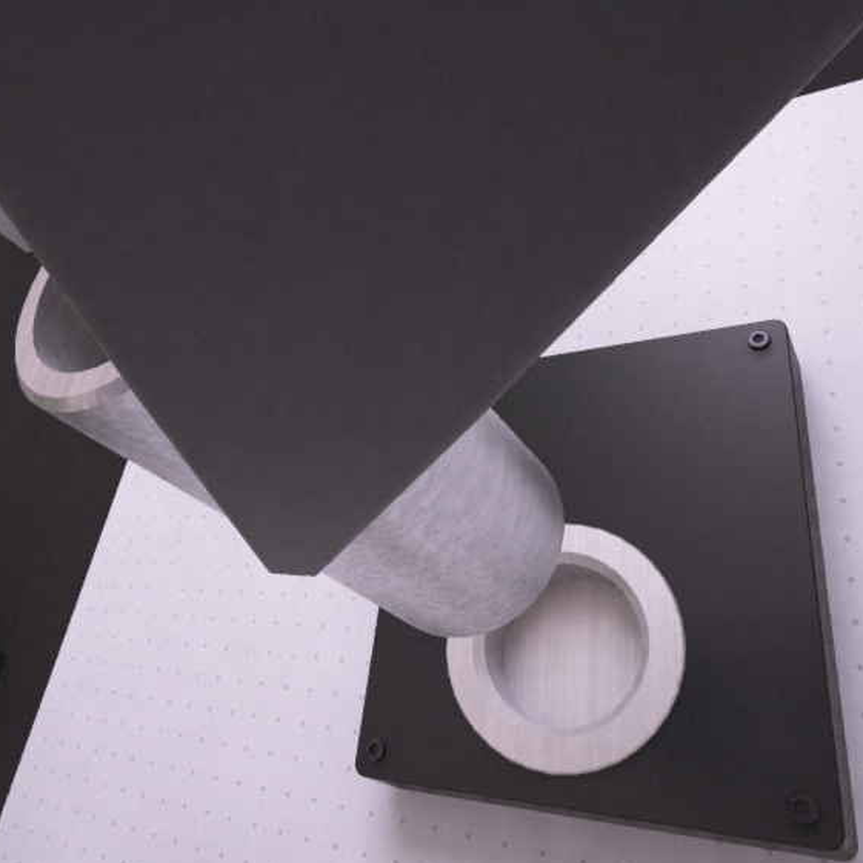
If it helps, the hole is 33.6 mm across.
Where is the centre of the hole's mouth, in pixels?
(555,639)
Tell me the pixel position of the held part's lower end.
(463,532)
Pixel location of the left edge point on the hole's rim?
(481,653)
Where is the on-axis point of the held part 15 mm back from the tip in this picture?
(417,495)
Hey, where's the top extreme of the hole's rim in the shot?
(542,562)
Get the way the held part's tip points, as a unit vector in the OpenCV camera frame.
[0.55, 0.50, 0.66]
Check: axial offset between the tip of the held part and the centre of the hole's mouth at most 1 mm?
No
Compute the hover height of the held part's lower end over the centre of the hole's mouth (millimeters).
55.3 mm
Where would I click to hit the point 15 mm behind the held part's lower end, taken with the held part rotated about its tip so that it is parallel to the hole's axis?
(417,494)
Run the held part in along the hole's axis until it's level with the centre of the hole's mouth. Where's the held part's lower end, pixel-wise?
(584,632)
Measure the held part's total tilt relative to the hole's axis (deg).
0°
